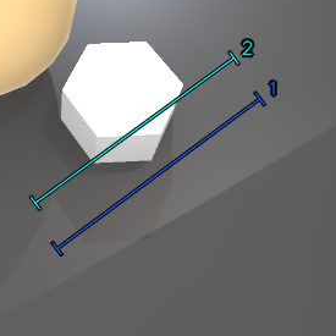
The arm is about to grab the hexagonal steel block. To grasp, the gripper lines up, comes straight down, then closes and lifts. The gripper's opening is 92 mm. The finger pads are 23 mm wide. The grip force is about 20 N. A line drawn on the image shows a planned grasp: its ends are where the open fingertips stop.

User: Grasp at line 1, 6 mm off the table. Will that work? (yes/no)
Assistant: no
